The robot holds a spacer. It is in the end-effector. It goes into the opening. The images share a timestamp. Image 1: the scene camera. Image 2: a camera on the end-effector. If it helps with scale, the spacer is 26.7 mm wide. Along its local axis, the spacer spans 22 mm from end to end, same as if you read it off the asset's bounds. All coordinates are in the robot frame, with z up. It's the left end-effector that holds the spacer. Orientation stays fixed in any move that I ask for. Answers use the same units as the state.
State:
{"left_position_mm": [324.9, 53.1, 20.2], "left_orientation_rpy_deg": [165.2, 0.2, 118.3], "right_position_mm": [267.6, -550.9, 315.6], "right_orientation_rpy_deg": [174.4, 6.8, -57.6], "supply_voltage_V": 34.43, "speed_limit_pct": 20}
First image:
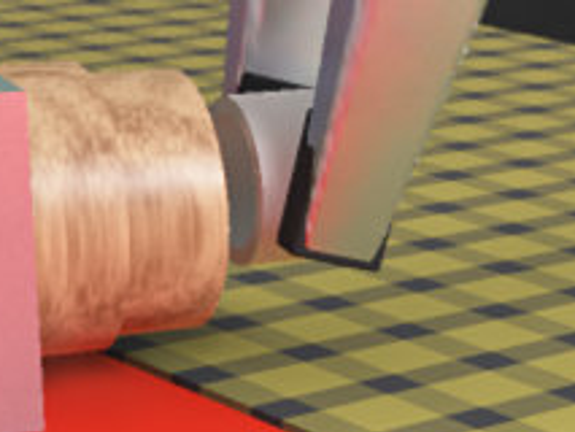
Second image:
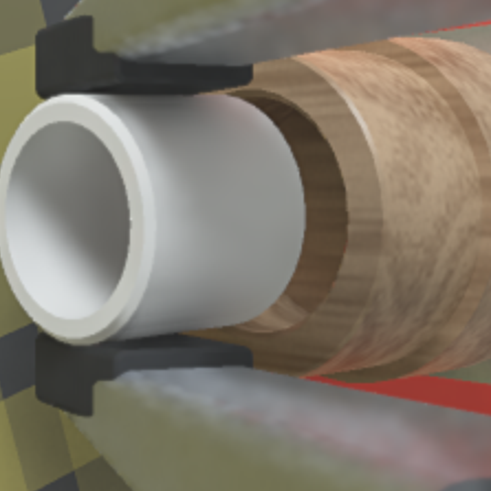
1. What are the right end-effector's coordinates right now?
[267.6, -550.9, 315.6]
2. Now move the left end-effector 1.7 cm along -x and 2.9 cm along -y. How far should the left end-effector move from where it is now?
[-17.0, -29.0, 0.0]
